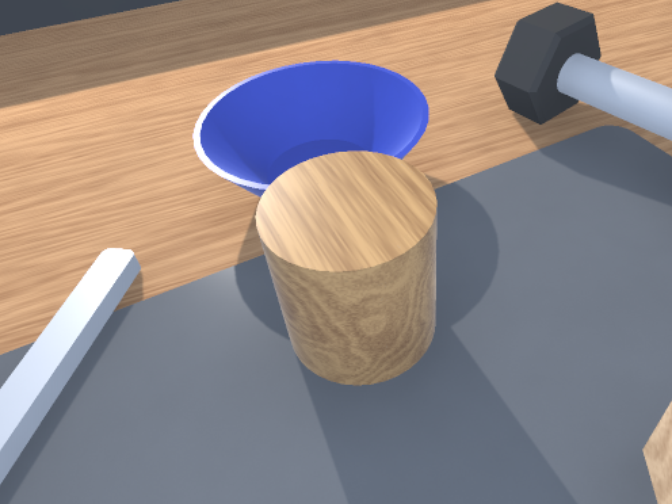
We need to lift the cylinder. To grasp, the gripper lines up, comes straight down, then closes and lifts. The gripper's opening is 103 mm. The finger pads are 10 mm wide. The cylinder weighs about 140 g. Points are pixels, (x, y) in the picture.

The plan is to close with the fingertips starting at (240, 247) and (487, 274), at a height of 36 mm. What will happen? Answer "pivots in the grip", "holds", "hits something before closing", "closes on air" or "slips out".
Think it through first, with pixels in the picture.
Way in: clear.
The fingers overlap it by 33 mm from their tips.
Width at the pads: 64 mm
Once gripped, the pads press on it head-on.
Weight: about 140 g
Center of mass: (355, 268), 4 mm horizontally from the middle of where it's gripped
The pads can hold that.
Answer: holds
